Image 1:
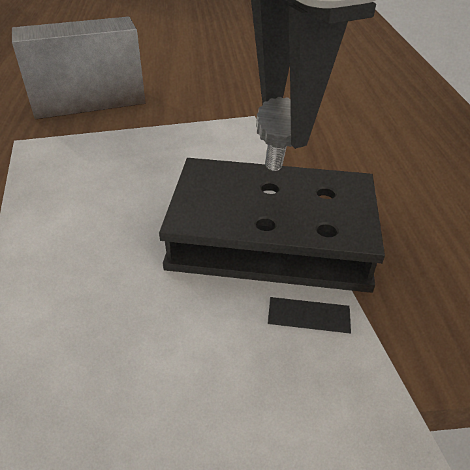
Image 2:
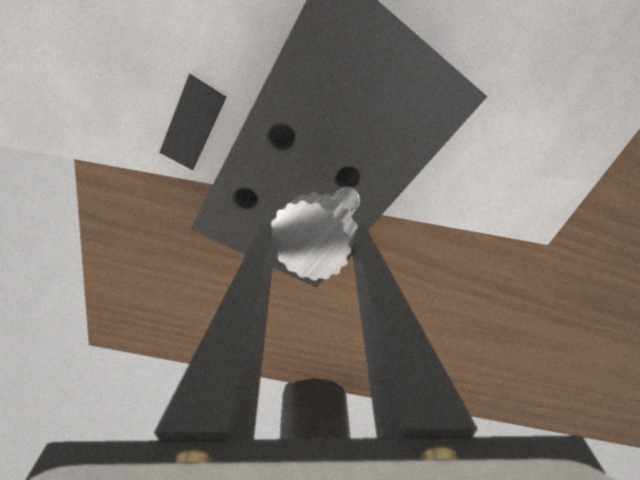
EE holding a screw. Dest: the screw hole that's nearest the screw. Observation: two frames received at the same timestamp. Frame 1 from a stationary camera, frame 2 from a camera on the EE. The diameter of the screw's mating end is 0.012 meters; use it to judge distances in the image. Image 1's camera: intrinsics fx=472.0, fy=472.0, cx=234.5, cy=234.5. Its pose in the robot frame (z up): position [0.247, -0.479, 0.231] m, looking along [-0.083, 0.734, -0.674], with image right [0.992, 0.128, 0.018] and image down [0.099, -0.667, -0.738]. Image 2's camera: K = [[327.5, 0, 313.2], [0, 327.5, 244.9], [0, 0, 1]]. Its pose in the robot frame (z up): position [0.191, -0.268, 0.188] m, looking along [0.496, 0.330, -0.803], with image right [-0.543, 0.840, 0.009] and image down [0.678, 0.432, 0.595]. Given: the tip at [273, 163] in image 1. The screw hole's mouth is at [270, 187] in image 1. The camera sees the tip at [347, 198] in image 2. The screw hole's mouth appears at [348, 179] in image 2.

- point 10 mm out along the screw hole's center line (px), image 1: [271, 175]
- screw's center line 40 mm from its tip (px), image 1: [280, 126]
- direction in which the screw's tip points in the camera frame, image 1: [-0.02, 0.41, 0.91]
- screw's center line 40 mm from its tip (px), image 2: [317, 232]
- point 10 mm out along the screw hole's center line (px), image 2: [350, 188]
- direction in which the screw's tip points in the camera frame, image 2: [0.35, -0.42, 0.84]
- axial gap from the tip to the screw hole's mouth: 21.1 mm
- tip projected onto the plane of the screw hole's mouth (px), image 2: [343, 178]
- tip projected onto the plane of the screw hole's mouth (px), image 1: [271, 189]

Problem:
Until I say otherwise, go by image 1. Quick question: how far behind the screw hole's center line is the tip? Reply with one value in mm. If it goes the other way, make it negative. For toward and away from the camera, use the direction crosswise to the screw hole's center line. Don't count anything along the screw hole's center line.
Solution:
-2.2

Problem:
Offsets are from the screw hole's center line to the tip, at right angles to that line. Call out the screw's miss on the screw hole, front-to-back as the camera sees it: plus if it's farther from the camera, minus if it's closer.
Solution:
-2.2 mm

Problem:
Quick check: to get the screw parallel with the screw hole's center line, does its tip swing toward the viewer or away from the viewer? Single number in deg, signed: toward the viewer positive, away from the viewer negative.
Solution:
23.1

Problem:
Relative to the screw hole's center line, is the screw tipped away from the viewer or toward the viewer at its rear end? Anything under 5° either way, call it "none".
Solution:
toward

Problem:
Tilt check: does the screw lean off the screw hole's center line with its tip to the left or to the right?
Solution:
left

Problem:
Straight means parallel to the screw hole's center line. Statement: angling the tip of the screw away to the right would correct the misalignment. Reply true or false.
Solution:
true

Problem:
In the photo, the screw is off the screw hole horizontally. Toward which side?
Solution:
The right side

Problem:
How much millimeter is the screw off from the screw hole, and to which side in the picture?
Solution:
1.0 mm to the right
